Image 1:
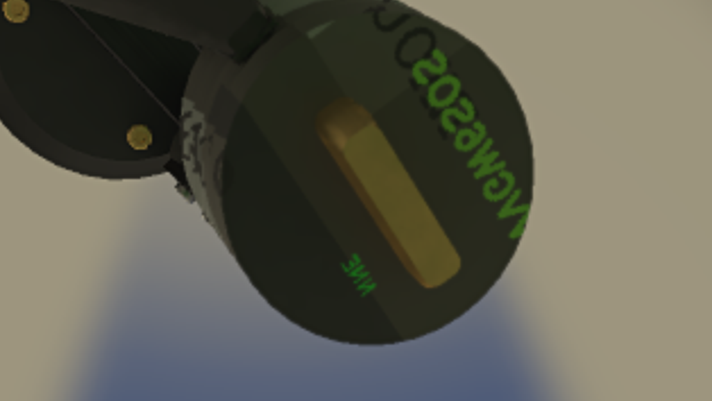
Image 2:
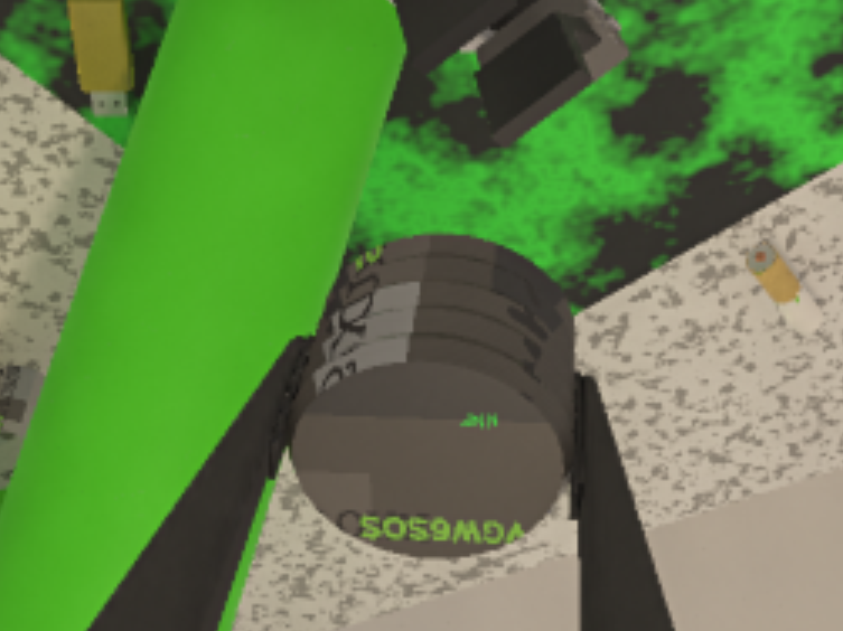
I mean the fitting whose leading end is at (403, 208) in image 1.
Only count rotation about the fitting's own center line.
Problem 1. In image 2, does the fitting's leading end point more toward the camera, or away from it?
Away

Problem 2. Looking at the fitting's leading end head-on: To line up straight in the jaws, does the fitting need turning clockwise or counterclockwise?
Counterclockwise

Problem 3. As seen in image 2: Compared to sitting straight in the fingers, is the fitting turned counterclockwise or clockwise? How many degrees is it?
Counterclockwise, 7.3 deg

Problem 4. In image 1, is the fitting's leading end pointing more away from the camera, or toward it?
Toward

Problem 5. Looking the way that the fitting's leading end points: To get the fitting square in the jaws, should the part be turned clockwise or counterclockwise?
Clockwise
